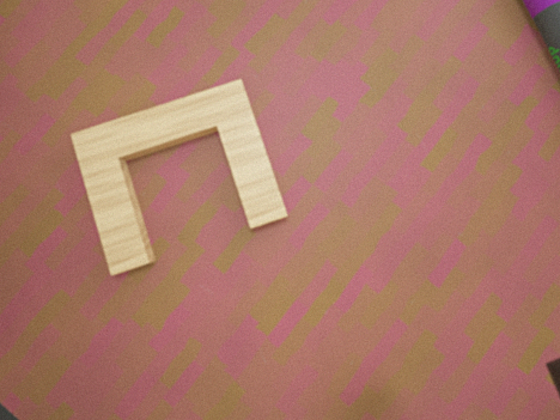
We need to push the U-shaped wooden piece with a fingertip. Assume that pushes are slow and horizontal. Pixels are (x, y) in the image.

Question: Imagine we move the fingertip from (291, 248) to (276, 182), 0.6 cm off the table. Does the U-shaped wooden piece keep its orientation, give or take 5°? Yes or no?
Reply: No
